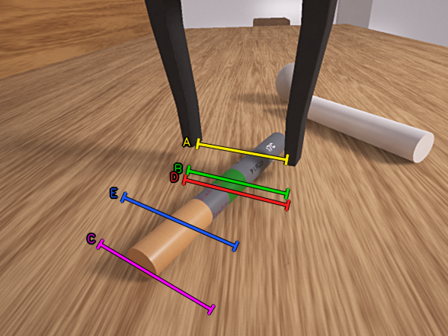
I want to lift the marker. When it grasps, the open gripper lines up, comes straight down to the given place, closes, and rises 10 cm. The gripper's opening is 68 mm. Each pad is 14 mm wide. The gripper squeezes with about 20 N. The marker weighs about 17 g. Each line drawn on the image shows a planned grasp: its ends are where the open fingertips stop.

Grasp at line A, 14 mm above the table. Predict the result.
It slips out as the fingers close.
